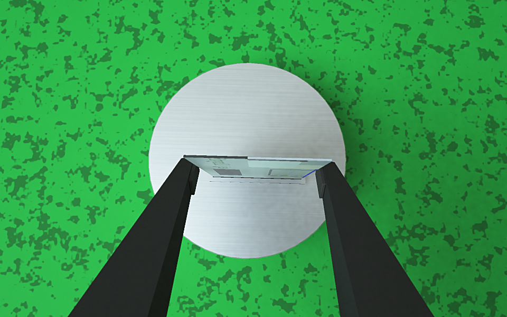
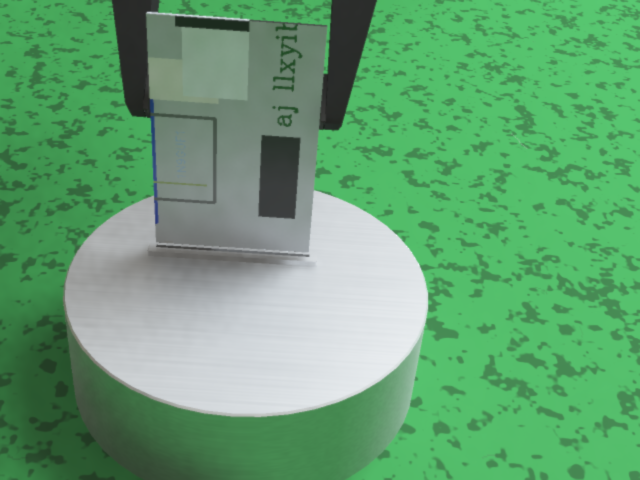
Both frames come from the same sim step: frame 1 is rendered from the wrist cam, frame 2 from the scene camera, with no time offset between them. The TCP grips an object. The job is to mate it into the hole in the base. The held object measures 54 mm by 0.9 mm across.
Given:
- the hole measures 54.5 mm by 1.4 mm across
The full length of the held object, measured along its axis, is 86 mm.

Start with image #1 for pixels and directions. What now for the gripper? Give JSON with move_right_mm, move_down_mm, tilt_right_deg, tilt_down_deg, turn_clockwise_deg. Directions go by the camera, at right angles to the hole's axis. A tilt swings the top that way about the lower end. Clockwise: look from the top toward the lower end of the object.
{"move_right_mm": -0.2, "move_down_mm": 0.0, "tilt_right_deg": 0, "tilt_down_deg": 0, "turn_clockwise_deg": 0}
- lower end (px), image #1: (257, 177)
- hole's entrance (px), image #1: (257, 177)
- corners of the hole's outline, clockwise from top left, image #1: (214, 175), (299, 177), (299, 179), (214, 177)
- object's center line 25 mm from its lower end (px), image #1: (257, 173)
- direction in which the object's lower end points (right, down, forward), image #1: [0.01, 0.13, 0.99]
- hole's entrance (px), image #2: (233, 250)
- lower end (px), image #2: (232, 247)
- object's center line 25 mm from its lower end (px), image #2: (233, 188)
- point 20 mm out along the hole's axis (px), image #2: (234, 204)
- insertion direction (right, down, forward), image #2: [-0.07, 0.79, 0.60]
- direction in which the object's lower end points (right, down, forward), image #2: [-0.07, 0.79, 0.60]
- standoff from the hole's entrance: 1.6 mm
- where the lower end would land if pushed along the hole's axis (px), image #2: (232, 250)
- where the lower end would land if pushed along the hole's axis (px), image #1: (257, 177)
